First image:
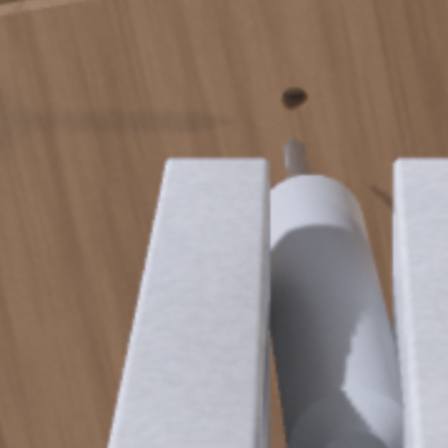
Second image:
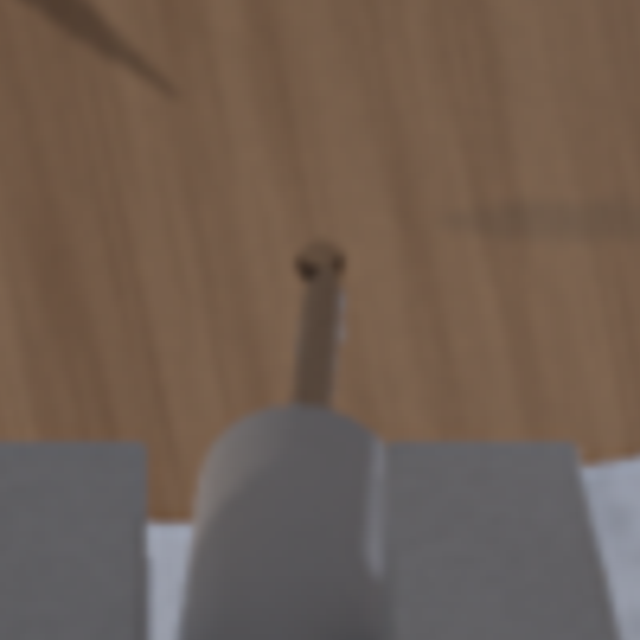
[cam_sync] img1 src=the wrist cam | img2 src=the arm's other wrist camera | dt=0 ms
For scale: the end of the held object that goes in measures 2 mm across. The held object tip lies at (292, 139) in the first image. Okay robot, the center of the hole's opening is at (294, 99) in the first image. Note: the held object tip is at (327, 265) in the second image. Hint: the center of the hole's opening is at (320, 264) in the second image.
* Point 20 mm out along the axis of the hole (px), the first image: (293, 202)
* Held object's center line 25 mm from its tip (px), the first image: (314, 250)
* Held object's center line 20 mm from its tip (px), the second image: (300, 496)
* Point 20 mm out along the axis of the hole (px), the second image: (329, 453)
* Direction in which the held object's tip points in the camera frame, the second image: [0.08, -0.40, 0.91]
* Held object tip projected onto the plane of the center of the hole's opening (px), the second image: (325, 228)
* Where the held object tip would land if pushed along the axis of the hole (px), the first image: (292, 118)

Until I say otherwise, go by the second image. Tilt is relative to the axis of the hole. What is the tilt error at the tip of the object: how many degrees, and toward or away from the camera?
5° toward the camera

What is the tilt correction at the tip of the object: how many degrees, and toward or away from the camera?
5° away from the camera

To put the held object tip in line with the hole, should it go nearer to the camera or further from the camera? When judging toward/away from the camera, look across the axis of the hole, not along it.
Further

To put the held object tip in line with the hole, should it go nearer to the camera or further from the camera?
Further

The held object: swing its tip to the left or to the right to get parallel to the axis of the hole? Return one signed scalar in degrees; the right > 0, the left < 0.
-5

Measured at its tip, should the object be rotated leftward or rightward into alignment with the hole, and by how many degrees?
Leftward, 5°
